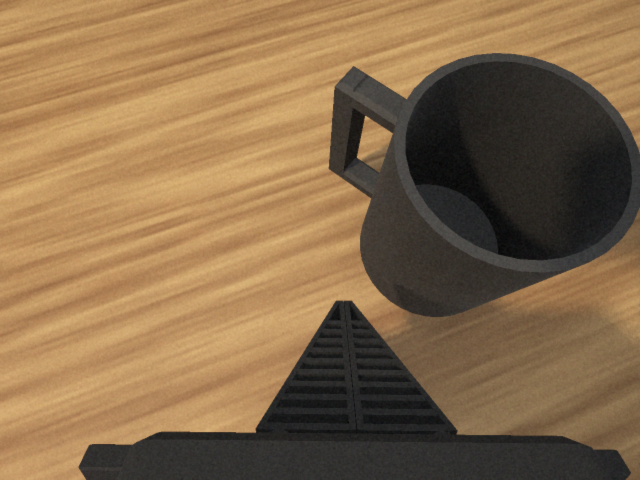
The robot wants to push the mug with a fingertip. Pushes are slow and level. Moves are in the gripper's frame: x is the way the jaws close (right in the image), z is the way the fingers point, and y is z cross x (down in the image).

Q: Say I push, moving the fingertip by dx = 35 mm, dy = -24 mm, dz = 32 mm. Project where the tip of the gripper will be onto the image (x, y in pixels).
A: [431, 214]

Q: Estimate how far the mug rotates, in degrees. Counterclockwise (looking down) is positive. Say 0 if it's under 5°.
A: 0
